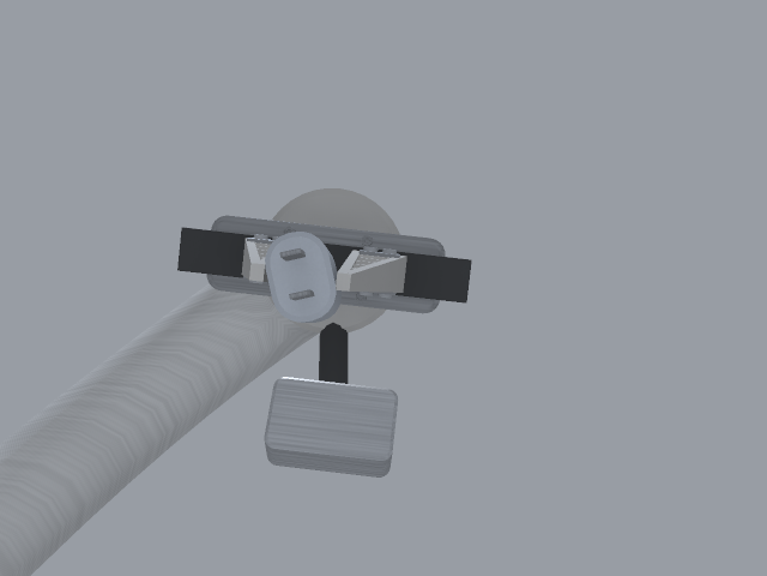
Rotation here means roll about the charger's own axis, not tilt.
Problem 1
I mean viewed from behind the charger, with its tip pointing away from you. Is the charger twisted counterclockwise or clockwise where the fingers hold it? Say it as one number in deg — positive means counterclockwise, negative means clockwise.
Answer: -19.1
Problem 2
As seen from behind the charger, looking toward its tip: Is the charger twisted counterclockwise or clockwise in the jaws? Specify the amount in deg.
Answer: Clockwise, 19.1 deg
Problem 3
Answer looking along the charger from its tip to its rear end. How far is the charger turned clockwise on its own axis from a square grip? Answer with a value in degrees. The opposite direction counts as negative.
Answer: -19.1
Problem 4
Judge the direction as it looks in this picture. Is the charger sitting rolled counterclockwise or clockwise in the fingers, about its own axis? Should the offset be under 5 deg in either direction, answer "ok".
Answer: Counterclockwise
